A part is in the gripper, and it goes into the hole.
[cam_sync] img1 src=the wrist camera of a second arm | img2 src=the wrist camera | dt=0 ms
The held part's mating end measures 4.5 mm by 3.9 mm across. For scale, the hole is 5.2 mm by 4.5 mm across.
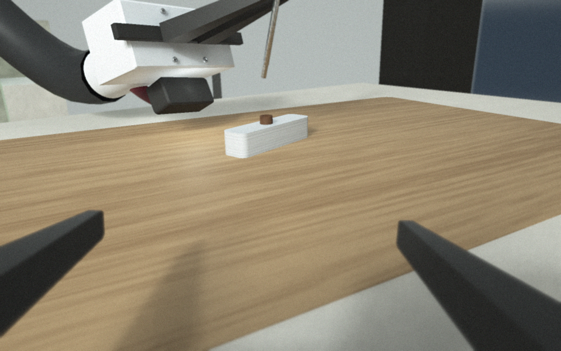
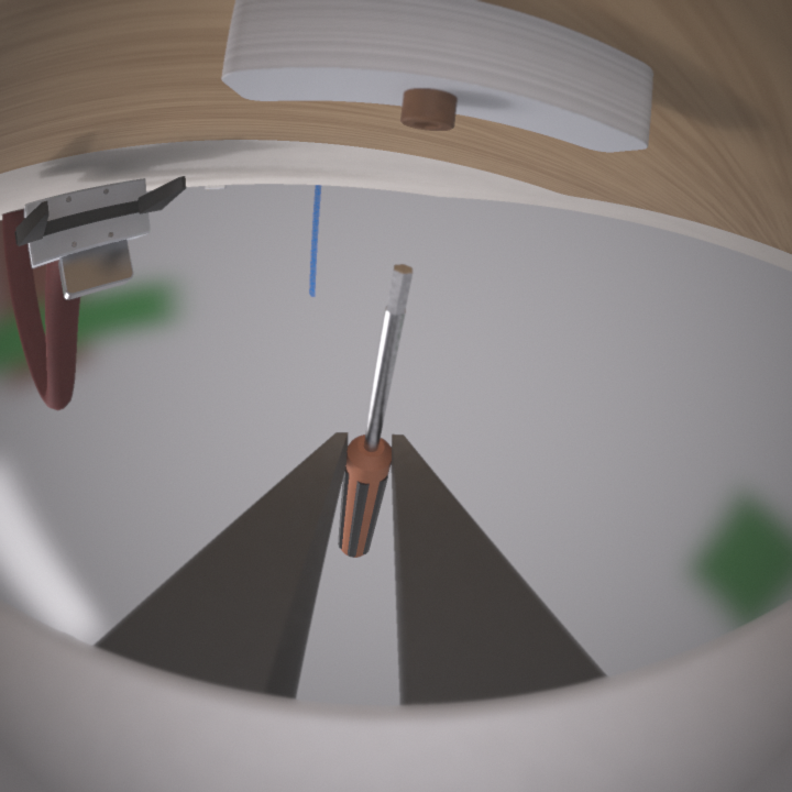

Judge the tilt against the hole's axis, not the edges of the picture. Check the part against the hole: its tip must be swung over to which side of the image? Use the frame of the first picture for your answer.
Right
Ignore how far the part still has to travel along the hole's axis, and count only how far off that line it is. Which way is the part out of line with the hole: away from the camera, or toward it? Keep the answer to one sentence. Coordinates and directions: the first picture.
It is out of line toward the camera.
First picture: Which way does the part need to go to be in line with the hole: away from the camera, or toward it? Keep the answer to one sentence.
It needs to go away from the camera.
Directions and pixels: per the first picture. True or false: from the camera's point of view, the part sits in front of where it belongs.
True
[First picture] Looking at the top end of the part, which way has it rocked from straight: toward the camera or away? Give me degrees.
Toward the camera, 13°
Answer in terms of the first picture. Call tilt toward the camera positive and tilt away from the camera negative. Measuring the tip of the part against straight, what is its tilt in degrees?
-13°
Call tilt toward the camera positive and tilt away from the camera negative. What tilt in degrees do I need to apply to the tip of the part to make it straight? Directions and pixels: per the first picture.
+13°
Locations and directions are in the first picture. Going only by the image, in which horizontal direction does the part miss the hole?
Leftward
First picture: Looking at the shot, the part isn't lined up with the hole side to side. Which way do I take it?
Right
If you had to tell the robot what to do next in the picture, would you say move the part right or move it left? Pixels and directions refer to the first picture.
I'd say move it right.
